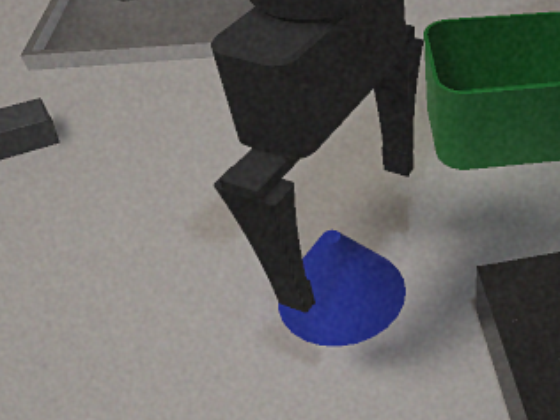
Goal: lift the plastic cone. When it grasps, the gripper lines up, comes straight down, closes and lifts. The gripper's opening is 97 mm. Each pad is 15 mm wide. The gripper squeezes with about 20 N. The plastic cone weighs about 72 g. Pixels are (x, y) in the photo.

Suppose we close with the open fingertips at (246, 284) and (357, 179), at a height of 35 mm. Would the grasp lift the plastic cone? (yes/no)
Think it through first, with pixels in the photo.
Way in: clear.
Between the pads: nothing. They close 5 mm to the side of it.
Answer: no
